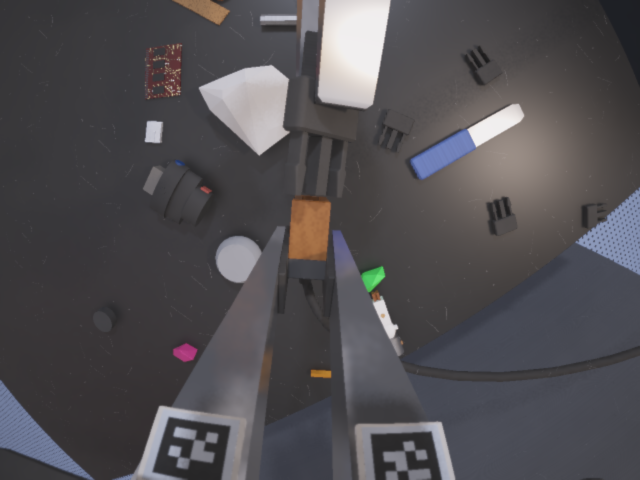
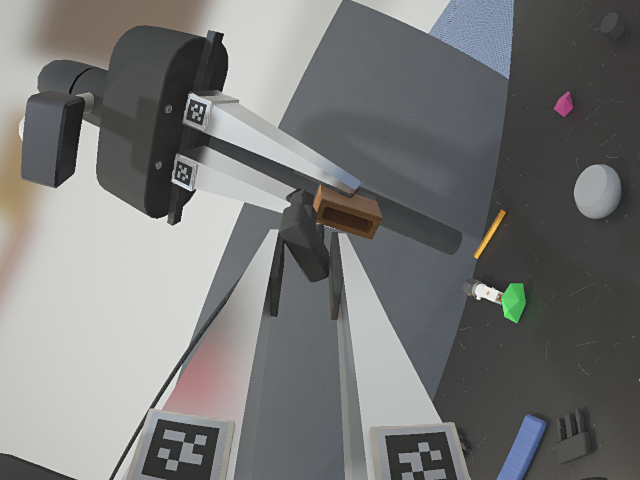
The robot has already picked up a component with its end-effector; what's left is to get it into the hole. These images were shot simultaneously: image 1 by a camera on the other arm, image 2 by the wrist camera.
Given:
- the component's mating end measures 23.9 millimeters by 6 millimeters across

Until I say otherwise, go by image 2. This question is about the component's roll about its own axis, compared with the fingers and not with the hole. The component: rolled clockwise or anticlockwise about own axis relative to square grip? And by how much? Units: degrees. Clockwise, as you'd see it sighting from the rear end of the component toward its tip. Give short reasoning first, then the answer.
Across its tip, its midline runs from [302, 213] to [314, 208]
Square in the fingers, that would run from [302, 210] to [315, 211]
So it's rolled about 29° anticlockwise
So: Anticlockwise, 29 degrees

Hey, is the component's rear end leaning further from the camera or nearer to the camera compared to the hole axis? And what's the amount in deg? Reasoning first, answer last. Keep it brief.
Tip at [308, 210]
30 mm back along its center line: [305, 245]
If it were straight, that would be at [306, 243]
The difference has a component of 2.2 px further from the camera
At about 2.24 px/mm, that's 2.2 / 2.24 = 1.0 mm
Its rear end leans asin(1.0 / 30) = 2° that way, so its tip points nearer to the camera
So: Further, 2 degrees

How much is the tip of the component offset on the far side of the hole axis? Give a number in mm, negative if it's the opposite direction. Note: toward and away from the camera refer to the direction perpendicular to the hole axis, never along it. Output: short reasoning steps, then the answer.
Image 2: tip at [308, 210], hole at [347, 220]
Image 1: tip at [313, 195], hole at [311, 197]
Let g be the gap along the axis, d the offset away from image 2's camera, and s the offset to the right in image 2
s ≈ -17.9 mm
In image 2 it looks -7.0 mm out along the axis: 0.45 g + 0.89 d + 0.1 s = -7.0
In image 1 it looks 0.9 mm out along the axis: 1.0 g + 0.02 d + 0.06 s = 0.9
Solving: g = 2.1 mm, d = -6.9 mm
So: -6.9

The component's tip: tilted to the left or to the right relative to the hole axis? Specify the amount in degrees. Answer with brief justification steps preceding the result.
Tip at [308, 210]
30 mm back along its center line: [305, 245]
If it were straight, that would be at [306, 243]
The difference has a component of 1.6 px to the left
At about 2.58 px/mm, that's 1.6 / 2.58 = 0.6 mm
Its rear end leans asin(0.6 / 30) = 1° that way, so its tip points to the right
So: Right, 1 degree

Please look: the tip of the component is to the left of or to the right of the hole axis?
Left

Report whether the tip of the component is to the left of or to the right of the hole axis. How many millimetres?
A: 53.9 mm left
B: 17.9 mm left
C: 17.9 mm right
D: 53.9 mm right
B

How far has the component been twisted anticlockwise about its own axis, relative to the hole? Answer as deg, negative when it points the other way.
-46

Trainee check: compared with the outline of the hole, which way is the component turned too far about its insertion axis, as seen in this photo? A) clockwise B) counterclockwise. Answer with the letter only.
A
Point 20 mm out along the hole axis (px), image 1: [315, 145]
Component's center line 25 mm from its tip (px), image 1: [322, 120]
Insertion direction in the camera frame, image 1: [-0.08, 0.98, 0.17]
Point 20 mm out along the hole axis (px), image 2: [350, 240]
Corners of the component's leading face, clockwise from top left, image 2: [292, 194], [304, 188], [324, 226], [312, 231]
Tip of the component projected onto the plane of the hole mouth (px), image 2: [308, 209]
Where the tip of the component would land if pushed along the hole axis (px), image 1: [313, 201]

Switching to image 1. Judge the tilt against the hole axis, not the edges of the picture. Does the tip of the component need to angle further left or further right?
Further right

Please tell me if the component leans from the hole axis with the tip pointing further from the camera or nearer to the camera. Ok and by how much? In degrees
0 degrees
